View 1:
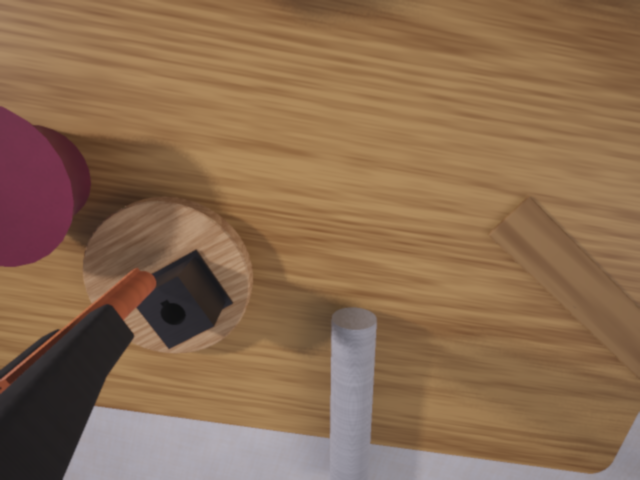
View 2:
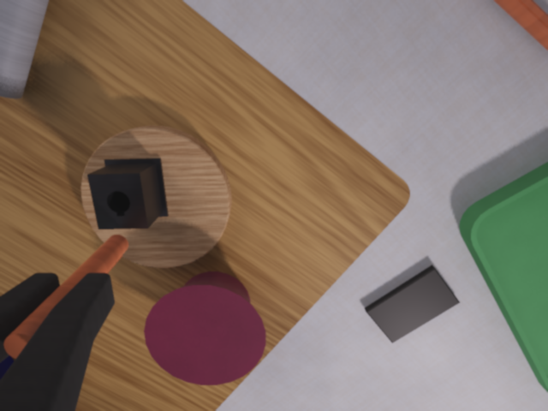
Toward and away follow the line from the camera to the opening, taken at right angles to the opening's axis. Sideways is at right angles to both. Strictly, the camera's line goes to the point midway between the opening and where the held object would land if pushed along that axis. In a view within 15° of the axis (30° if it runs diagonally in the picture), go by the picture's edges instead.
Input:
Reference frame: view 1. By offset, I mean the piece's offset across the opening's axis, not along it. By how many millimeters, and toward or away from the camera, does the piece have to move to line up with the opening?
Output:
6.3 mm away from the camera.
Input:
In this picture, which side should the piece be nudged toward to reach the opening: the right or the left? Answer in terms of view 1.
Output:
It should be nudged toward the right.
